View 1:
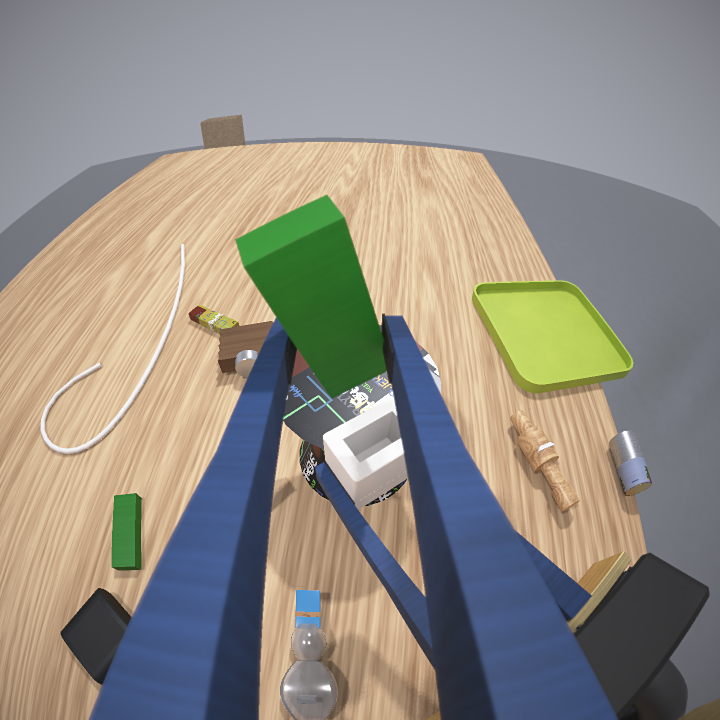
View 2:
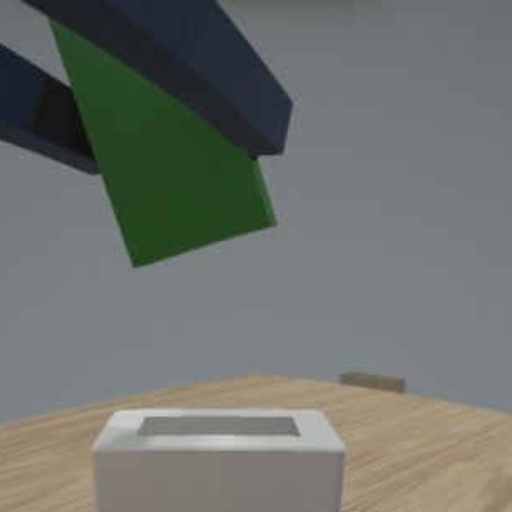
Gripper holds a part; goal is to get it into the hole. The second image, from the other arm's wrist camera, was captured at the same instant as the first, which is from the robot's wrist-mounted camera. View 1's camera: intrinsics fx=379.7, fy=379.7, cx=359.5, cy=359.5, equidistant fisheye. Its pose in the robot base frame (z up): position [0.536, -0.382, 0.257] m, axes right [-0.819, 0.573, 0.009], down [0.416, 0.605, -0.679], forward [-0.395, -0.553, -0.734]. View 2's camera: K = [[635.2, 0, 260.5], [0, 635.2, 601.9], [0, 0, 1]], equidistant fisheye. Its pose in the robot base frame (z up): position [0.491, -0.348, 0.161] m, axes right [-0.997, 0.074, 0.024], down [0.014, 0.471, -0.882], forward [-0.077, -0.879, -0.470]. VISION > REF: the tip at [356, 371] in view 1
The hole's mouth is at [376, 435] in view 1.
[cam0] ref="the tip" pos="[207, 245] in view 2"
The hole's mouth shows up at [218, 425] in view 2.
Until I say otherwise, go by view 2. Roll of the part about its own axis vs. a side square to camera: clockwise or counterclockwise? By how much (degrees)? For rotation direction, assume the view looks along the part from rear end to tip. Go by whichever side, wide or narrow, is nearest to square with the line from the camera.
clockwise, 12 deg

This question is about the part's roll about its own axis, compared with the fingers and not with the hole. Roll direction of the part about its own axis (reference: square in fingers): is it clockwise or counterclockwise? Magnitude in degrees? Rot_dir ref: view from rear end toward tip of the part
counterclockwise, 22 deg

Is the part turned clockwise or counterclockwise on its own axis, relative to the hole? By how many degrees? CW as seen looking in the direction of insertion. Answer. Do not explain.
clockwise, 11 deg

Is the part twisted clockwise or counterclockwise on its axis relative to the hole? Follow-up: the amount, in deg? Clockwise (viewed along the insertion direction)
clockwise, 11 deg

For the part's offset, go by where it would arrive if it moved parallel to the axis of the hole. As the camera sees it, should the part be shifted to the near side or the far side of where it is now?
the near side

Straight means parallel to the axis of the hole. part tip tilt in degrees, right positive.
18

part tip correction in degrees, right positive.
-18
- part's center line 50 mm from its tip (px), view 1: [301, 258]
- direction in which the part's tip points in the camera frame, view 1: [0.22, 0.49, 0.84]
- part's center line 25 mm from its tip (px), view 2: [157, 95]
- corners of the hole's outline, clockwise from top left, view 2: [144, 416], [292, 417], [301, 436], [135, 436]
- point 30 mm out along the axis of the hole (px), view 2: [222, 209]
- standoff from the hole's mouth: 0.025 m
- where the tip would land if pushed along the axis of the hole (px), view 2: [205, 407]
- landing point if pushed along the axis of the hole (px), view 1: [354, 416]

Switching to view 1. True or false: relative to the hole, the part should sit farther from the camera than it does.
False

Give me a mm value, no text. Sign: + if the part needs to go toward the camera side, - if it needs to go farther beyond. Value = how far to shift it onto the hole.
7
